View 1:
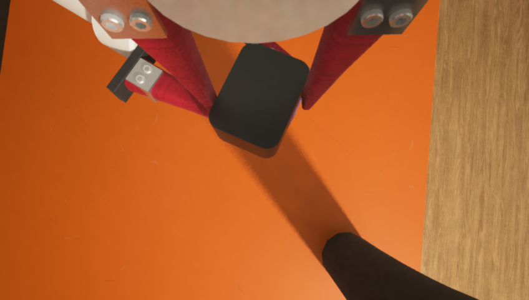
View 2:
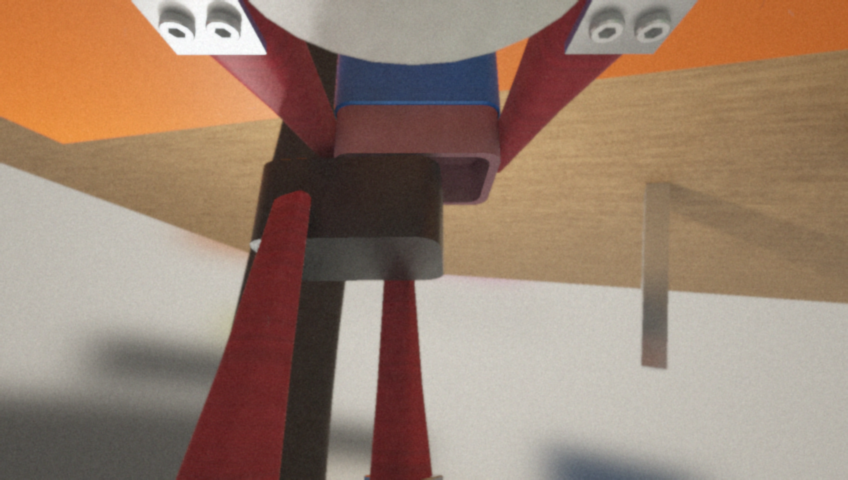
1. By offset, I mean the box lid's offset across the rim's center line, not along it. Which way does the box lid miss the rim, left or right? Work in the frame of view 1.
left
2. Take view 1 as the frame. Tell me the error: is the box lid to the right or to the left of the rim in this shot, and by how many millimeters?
To the left, 5.8 millimeters
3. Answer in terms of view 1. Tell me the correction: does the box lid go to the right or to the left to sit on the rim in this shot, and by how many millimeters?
To the right, 5.8 millimeters
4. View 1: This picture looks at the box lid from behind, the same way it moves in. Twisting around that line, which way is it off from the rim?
Counterclockwise.
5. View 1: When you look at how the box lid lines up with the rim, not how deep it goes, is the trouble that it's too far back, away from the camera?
No
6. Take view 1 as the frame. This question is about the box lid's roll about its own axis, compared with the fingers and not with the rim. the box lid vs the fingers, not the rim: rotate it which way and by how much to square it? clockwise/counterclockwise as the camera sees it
counterclockwise, 25°
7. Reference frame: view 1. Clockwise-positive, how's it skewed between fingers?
+25°
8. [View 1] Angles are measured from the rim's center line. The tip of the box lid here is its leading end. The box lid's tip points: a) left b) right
b
